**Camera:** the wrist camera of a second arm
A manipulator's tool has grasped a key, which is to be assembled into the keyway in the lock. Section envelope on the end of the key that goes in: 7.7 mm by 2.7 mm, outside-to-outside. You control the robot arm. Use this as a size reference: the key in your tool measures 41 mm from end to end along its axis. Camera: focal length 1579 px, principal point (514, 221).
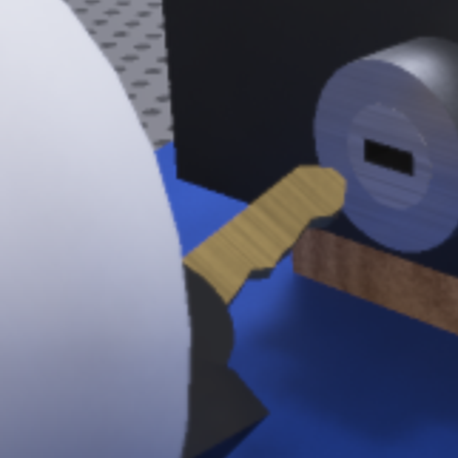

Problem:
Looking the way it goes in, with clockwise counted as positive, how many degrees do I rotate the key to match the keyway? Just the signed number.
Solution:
-34.0
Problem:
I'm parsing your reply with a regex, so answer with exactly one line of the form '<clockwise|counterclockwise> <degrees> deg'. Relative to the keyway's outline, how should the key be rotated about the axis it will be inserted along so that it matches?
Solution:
counterclockwise 34.0 deg
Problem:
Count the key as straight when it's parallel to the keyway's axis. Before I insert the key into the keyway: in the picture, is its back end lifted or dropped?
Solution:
Dropped
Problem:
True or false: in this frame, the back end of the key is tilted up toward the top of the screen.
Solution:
False
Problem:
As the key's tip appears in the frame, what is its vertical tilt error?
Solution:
Tip tilted up
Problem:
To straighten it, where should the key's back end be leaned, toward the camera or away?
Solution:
It should be leaned toward the camera.
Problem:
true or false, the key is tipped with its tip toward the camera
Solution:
true
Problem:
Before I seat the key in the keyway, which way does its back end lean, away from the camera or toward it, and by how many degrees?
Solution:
Away from the camera, by 7.4 degrees.
